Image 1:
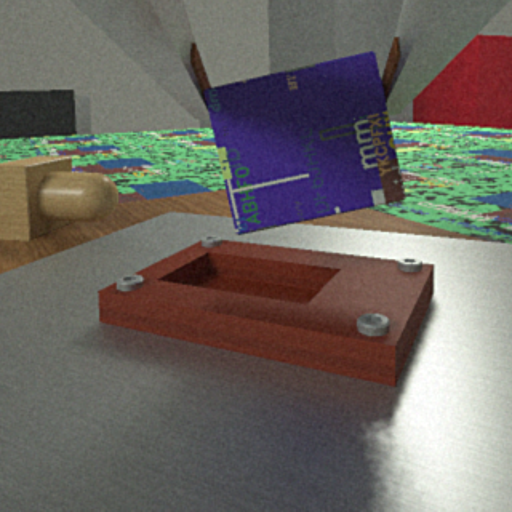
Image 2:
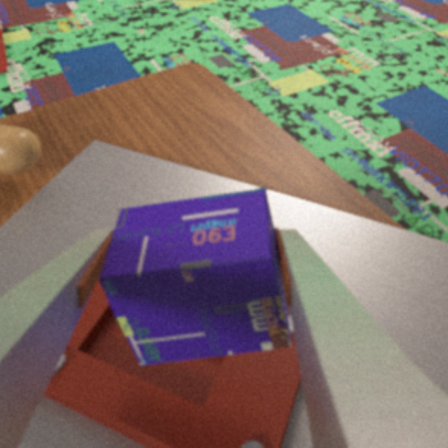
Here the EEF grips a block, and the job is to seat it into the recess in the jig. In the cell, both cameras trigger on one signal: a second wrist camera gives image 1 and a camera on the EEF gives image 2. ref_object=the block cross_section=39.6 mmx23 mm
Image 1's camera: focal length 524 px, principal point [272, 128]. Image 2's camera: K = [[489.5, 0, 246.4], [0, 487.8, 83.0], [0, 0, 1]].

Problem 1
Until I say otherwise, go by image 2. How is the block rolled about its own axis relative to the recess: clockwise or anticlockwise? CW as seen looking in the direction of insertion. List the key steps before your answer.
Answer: Across its lower end, its midline runs from [150, 325] to [286, 308]
Matched to the recess, that would run from [159, 301] to [282, 334]
So it's rolled about 23° anticlockwise
=> anticlockwise
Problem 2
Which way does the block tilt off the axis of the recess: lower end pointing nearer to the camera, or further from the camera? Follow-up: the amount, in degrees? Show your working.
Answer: If it were straight, the block would be seen about 33° from end-on
It's seen about 37° from end-on
Its upper end leans 37 - 33 = 4° further from the camera, so its lower end points nearer to the camera
=> nearer, 4°
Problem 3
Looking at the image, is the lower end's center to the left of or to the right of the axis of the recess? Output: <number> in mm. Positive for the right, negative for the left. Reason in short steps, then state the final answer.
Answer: Lower end at [217, 317], recess at [159, 337]
Gap along the axis ≈ 18.6 mm
Pushed straight in, it lands at [218, 354]
Its miss has a component of 57.4 px to the right
Scale that way ≈ 3.37 px/mm
Offset = 57.4 / 3.37 = 17.0 mm
=> 17.0
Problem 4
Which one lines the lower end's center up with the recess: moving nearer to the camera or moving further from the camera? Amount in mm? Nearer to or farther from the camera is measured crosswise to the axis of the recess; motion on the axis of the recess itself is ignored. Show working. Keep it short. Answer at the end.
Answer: Image 2: lower end at [217, 317], recess at [159, 337]
Image 1: lower end at [318, 208], recess at [250, 274]
Let g be the gap along the axis, d the offset away from image 2's camera, and s the offset to the right in image 2
s ≈ 17.0 mm
In image 2 it looks 1.5 mm out along the axis: 0.53 g + 0.85 d - 0.08 s = 1.5
In image 1 it looks 15.1 mm out along the axis: 0.94 g + 0.34 d + 0.02 s = 15.1
Solving: g = 18.7 mm, d = -8.3 mm
=> further, 8.3 mm
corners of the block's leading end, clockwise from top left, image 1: [248, 215], [387, 185], [404, 200], [239, 235]
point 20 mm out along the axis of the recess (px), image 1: [248, 199]
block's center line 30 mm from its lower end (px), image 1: [292, 91]
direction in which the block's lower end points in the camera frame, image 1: [0.22, 0.98, 0.03]
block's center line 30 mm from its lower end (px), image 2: [192, 242]
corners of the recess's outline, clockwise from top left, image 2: [124, 281], [238, 326], [203, 407], [76, 349]
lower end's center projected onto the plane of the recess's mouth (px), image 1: [320, 281]
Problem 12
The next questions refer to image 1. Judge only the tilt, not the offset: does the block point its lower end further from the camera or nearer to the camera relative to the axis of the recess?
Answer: nearer
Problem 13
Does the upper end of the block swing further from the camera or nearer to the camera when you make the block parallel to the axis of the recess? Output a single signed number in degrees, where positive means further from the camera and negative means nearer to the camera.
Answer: -2
